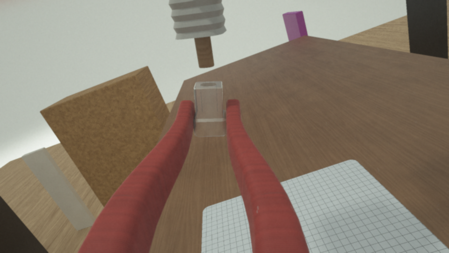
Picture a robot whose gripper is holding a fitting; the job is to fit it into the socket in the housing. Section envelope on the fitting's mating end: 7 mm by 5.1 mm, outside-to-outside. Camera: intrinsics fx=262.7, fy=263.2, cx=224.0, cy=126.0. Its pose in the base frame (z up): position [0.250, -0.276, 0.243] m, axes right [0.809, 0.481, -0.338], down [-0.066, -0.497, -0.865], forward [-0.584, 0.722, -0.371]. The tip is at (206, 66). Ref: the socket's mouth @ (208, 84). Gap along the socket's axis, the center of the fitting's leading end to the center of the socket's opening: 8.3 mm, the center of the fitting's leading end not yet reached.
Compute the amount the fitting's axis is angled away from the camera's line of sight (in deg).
77°
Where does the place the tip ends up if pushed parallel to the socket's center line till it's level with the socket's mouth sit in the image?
(207, 84)
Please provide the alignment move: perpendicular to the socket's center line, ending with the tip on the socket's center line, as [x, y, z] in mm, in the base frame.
[0.1, 0.2, -0.1]
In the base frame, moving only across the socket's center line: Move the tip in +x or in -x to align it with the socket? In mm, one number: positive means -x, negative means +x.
0
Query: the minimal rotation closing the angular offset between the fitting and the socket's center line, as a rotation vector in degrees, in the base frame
[-3, 4, 0]
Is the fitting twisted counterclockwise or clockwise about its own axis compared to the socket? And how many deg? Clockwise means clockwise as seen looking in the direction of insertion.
Unclear from this view: somewhere between 33° clockwise and 3° clockwise. I'd look again from closer, or from another side.
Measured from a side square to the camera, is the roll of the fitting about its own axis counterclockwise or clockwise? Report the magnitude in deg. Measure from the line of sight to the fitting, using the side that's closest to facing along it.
Unclear from this view: somewhere between 30° clockwise and 0°. A closer look or another angle would help.
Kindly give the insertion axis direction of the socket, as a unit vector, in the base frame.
[-0.29, -0.12, -0.95]
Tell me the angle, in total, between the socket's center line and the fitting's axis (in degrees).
5°
